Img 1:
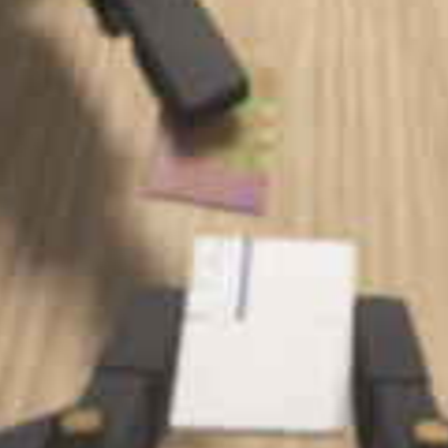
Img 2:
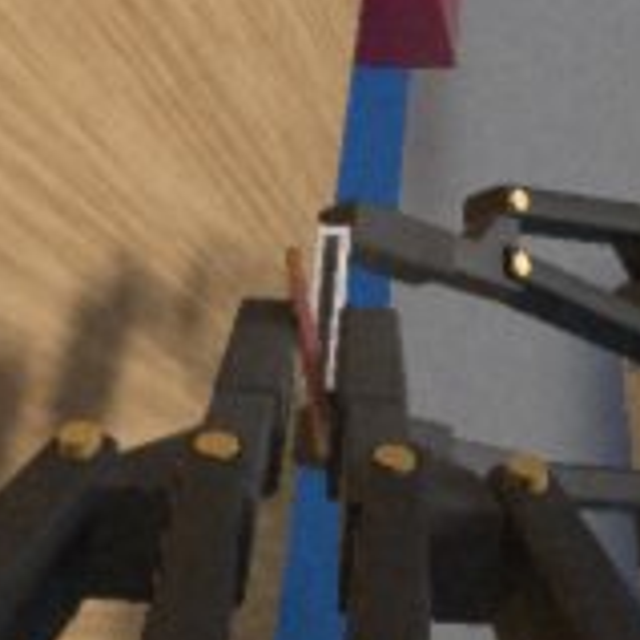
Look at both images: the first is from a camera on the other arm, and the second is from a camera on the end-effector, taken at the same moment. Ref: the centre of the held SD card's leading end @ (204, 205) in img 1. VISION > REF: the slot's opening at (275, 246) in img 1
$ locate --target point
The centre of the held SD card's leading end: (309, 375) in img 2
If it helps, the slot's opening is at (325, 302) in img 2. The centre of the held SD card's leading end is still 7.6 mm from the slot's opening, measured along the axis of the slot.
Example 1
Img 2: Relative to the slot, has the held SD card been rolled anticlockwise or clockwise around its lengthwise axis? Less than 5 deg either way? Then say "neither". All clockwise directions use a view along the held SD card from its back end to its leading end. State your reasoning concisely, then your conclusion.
Across its leading end, its midline runs from (303, 377) to (315, 374)
Matched to the slot, that would run from (303, 375) to (315, 376)
So it's rolled about 19° anticlockwise
Final answer: Anticlockwise
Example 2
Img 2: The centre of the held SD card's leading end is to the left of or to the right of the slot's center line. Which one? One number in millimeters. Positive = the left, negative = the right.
2.3
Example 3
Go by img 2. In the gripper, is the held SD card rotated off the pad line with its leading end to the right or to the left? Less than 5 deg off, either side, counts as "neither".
neither
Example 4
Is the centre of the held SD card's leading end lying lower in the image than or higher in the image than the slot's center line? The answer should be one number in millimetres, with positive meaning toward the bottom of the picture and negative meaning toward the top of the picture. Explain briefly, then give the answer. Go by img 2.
Leading end at (309, 375), slot at (325, 302)
Gap along the axis ≈ 7.6 mm
Pushed straight in, it lands at (309, 385)
Its miss has a component of 83.4 px toward the bottom of the picture
Scale that way ≈ 5.97 px/mm
Offset = 83.4 / 5.97 = 14.0 mm
Final answer: 14.0
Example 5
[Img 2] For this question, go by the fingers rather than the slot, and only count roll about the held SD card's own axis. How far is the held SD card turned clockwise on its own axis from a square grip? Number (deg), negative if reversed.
-19
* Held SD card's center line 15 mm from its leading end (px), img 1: (214, 132)
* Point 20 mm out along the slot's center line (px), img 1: (283, 145)
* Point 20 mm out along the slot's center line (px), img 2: (327, 269)
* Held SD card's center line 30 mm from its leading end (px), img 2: (308, 331)
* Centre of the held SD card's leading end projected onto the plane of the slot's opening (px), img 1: (199, 245)
